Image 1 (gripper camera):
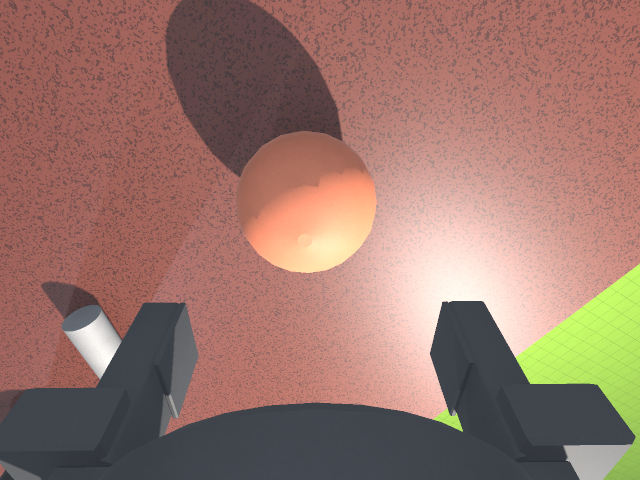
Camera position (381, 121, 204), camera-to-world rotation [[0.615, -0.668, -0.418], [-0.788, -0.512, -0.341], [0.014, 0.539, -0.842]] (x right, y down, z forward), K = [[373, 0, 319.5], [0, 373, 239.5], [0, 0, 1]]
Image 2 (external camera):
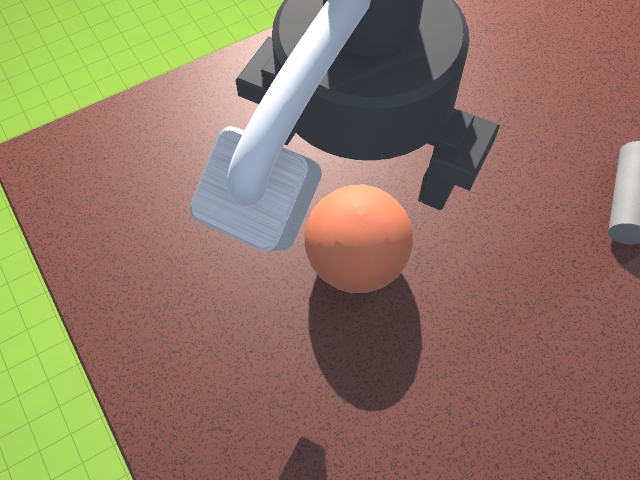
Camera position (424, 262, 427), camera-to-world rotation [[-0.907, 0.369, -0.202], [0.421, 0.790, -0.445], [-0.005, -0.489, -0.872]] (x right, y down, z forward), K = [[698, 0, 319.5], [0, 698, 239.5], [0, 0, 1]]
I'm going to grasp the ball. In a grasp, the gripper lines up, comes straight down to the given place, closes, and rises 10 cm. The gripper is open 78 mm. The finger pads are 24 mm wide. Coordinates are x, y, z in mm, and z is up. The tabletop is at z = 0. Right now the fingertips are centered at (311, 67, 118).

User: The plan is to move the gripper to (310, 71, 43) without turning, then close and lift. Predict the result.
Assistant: It's held firmly, and lifts cleanly.

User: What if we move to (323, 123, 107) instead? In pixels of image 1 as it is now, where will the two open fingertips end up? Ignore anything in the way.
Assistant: (39, 188) and (318, 188)

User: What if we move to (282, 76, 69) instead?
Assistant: (173, 277) and (345, 276)
